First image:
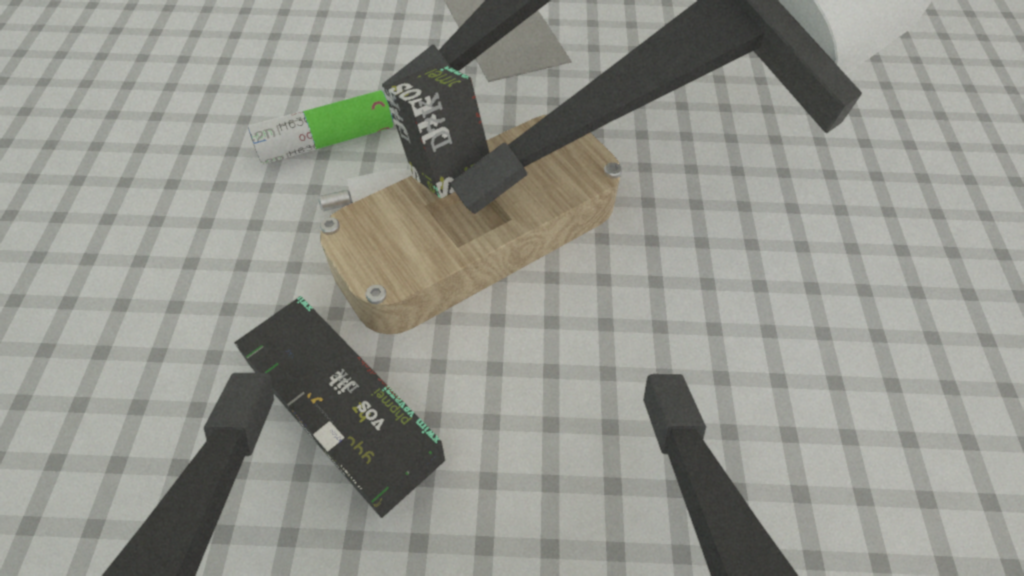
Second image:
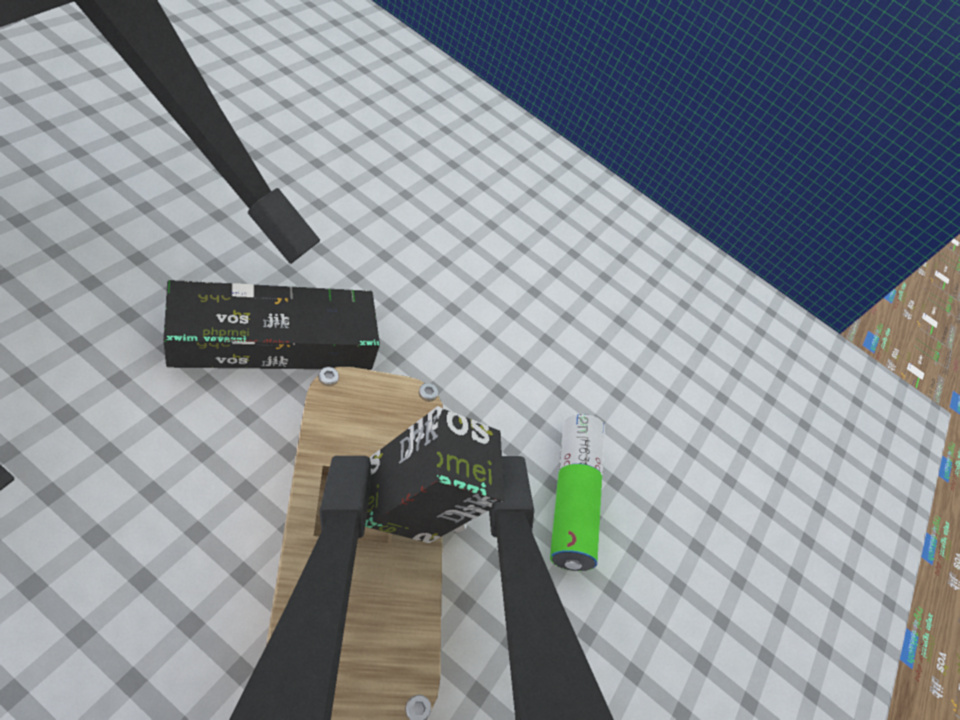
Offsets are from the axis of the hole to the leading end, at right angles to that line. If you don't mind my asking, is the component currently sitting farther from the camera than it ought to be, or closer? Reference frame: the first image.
farther
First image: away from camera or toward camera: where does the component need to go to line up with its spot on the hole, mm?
toward camera, 9.4 mm
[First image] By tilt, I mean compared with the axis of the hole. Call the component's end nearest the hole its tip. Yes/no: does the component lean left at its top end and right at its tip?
yes
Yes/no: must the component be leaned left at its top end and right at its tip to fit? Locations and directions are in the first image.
no
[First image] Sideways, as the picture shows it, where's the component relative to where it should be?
Too far left
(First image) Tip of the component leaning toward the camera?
Yes
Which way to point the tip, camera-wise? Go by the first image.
Away from the camera.
